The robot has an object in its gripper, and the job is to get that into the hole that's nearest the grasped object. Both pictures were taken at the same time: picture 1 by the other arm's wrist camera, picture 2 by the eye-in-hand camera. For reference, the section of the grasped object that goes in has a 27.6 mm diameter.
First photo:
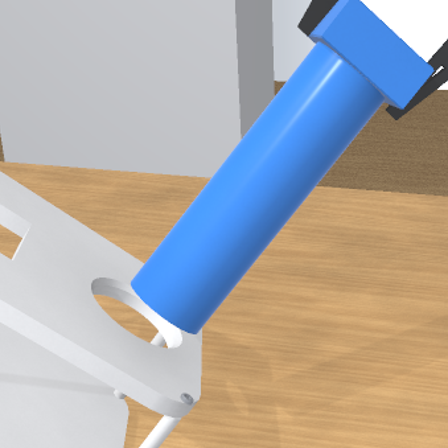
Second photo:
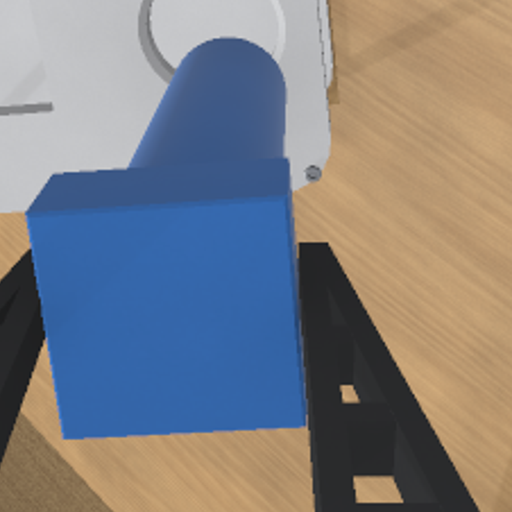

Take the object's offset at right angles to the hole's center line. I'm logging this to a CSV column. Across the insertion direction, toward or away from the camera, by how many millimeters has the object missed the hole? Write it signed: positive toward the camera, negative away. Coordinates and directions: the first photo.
11
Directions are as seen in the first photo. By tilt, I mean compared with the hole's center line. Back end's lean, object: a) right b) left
a
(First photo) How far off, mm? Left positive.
-6 mm
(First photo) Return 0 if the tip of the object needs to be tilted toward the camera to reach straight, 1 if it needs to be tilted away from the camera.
1
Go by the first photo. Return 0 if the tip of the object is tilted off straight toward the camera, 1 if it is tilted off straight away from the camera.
0
